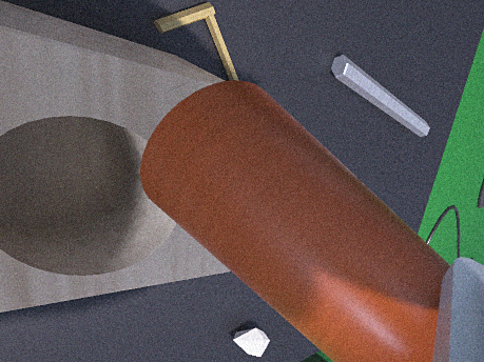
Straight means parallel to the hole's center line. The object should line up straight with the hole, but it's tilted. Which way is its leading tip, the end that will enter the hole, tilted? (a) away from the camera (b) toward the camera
b

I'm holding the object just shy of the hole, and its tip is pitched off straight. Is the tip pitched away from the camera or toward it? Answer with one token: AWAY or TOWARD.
TOWARD

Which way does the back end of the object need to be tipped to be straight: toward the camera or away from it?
The back end needs to be tipped toward the camera.

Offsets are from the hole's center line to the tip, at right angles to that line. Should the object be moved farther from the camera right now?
No

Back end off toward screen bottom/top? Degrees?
Toward screen bottom, 7.4°

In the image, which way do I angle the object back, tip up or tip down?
Tip down

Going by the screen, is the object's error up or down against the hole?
The error is up on the screen.

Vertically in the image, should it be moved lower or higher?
Lower
